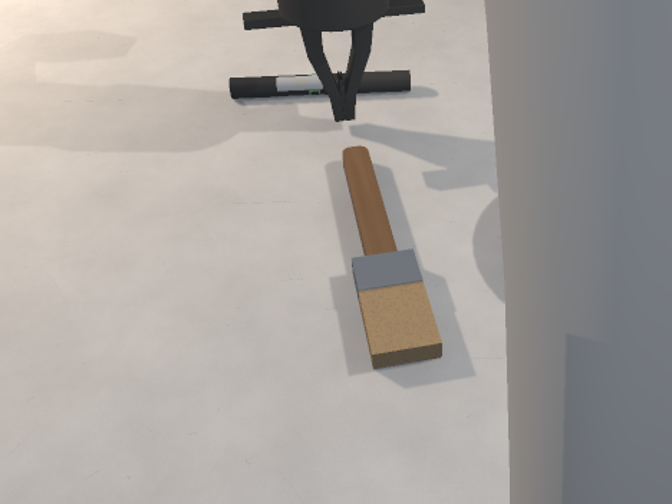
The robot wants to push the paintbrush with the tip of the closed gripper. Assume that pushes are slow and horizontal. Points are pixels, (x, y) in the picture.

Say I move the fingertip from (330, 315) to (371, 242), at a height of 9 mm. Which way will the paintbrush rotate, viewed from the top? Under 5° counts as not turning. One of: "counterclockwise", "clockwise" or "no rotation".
no rotation
